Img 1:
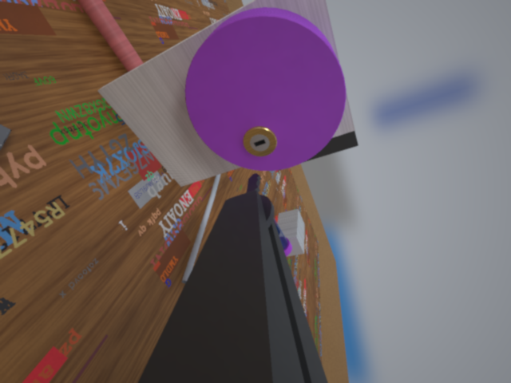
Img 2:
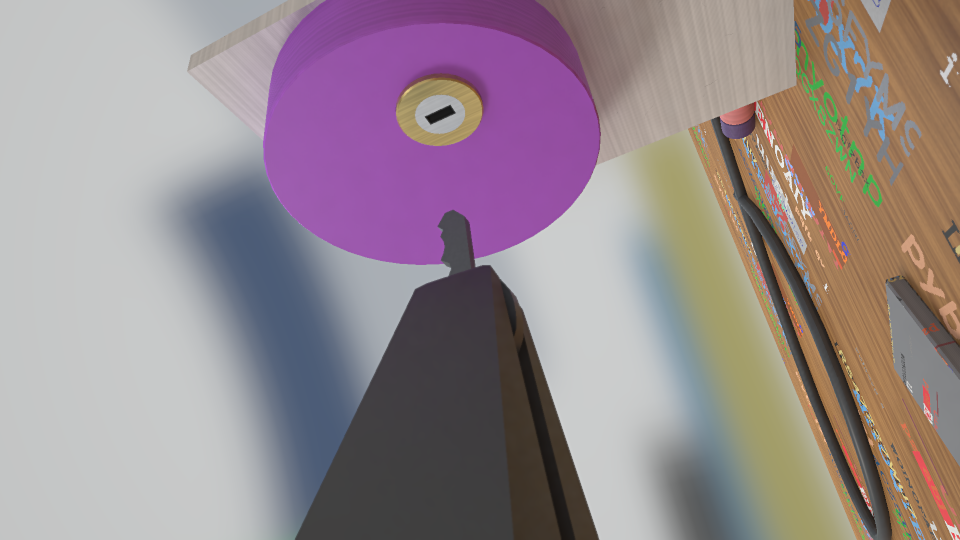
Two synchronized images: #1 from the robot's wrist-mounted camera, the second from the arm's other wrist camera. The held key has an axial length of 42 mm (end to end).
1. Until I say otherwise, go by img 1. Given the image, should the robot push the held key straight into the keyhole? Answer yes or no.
Yes. It's lined up and straight, so slide it straight in.
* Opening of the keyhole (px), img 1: [259, 143]
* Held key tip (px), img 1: [255, 175]
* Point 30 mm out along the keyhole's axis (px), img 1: [255, 171]
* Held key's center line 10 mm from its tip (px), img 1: [254, 187]
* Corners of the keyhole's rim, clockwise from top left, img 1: [253, 142], [264, 139], [266, 143], [255, 146]
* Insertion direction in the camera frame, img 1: [0.09, -0.69, 0.72]
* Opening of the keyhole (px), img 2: [440, 114]
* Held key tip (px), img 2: [451, 214]
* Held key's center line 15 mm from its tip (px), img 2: [458, 267]
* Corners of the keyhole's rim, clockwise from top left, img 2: [424, 116], [450, 104], [456, 113], [430, 124]
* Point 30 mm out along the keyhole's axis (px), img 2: [450, 201]
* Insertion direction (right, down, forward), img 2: [-0.13, -0.82, 0.56]
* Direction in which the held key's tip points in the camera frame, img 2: [-0.12, -0.81, 0.57]
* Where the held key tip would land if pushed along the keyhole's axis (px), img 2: [439, 115]
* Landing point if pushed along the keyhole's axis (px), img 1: [259, 142]
